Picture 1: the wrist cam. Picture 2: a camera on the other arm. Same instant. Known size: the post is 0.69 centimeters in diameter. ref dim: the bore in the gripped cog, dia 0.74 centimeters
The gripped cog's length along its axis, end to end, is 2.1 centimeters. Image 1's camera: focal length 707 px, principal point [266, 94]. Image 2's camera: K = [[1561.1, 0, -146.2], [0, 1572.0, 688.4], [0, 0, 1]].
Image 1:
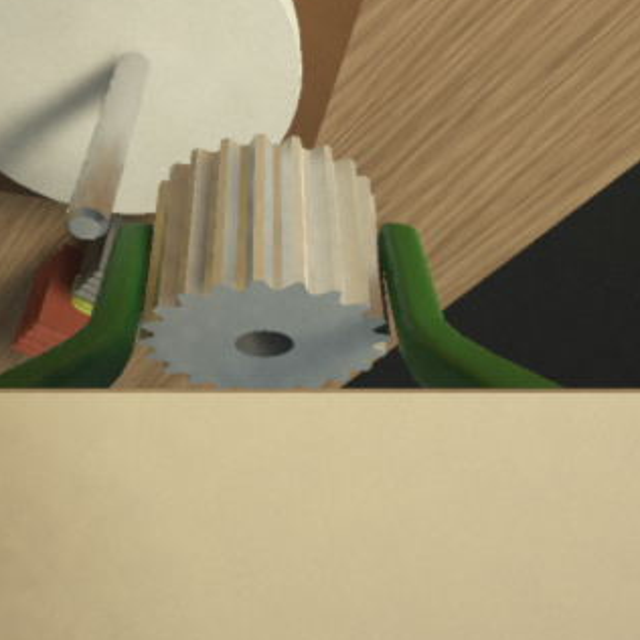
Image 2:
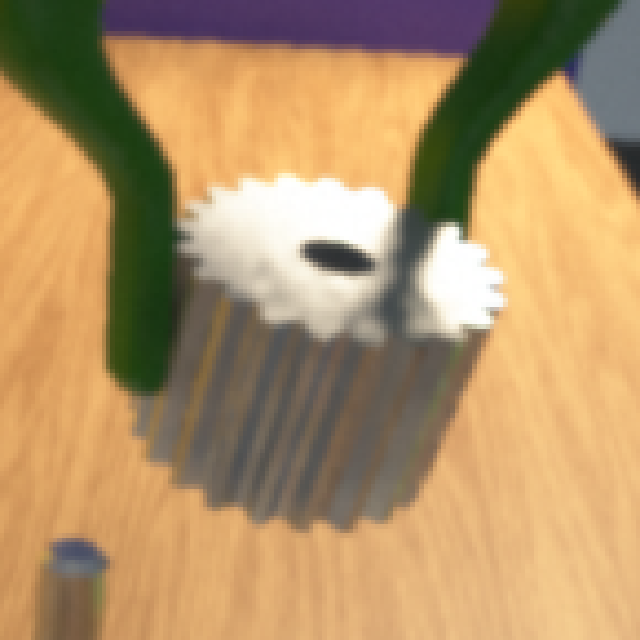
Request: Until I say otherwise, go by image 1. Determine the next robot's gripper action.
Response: Swing the gripped cog's back end 2° to the left and 12° toward the viewer, pivoting on its leading end. Shift the gripped cog 26 mm to the left and 13 mm away from the viewer. Then slide it straight on.
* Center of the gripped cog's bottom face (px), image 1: [265, 204]
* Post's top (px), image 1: [84, 228]
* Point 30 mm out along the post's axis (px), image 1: [31, 406]
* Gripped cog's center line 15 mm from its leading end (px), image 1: [264, 299]
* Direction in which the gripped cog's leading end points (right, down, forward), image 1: [0.00, -0.72, 0.70]
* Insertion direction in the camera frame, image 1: [0.00, -0.56, 0.83]
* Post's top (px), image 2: [75, 549]
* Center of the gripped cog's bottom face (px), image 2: [275, 439]
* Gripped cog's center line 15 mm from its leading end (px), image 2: [318, 312]
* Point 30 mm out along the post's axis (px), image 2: [107, 235]
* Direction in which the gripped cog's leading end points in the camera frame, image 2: [-0.09, 0.71, 0.70]
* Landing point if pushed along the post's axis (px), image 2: [270, 468]
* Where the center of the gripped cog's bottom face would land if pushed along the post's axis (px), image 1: [265, 189]
